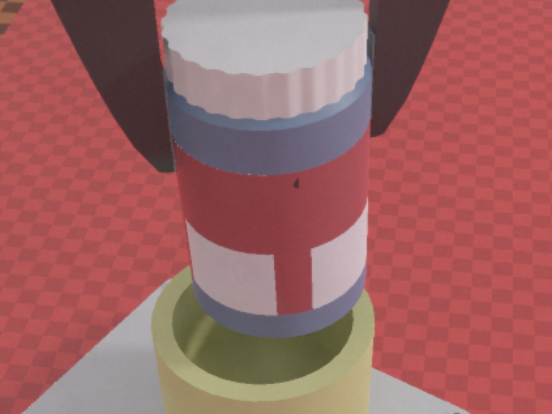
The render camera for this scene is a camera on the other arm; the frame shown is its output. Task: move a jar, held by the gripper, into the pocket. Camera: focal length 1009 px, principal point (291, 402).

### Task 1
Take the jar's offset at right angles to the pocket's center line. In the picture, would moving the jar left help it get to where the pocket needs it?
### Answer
Yes

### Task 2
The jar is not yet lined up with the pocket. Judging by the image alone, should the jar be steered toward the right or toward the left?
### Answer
Toward the left

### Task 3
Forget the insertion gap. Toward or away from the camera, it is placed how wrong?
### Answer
Too far away from the camera
